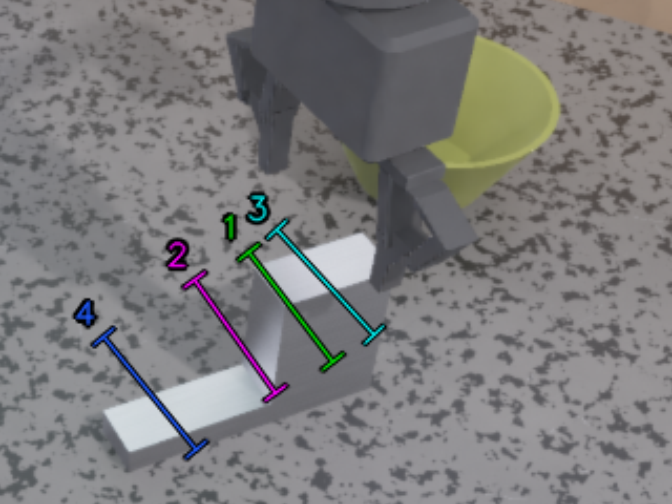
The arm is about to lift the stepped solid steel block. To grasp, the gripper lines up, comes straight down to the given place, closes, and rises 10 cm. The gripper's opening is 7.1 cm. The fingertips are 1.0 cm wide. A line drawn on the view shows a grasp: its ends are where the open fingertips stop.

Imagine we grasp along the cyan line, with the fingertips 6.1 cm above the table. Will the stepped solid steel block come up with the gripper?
Yes
